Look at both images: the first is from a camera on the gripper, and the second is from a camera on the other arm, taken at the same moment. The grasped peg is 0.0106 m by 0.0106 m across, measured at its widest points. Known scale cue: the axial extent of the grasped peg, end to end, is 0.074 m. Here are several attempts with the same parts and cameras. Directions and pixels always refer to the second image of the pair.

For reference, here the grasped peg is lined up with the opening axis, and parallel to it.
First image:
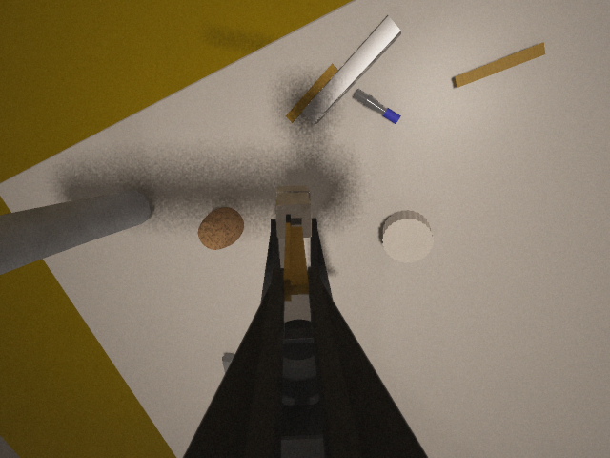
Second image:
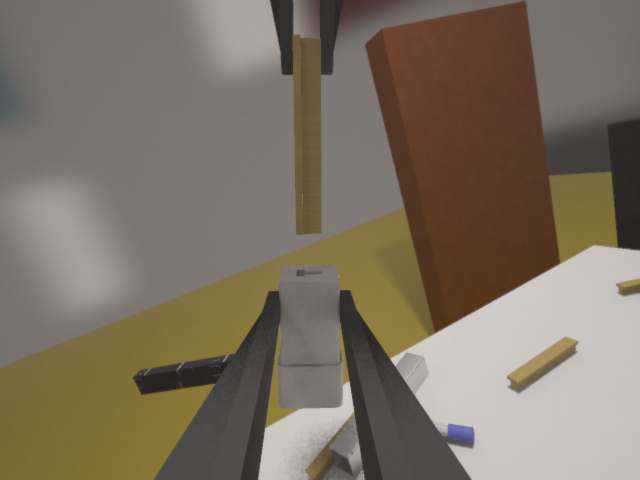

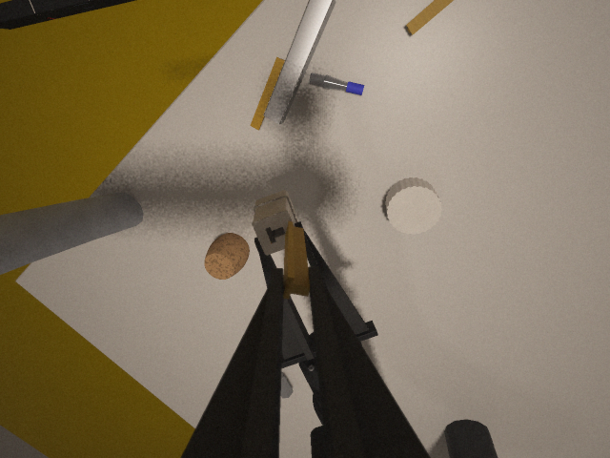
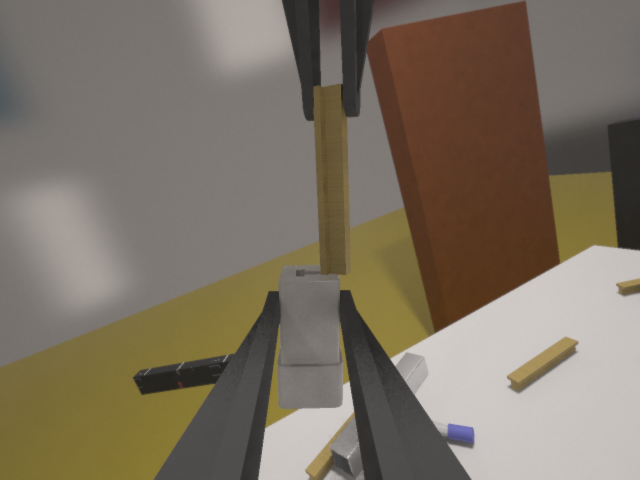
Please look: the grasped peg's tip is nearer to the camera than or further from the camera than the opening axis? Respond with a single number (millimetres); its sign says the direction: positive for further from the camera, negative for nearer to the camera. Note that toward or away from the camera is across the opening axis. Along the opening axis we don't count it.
-2
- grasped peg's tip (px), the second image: (337, 272)
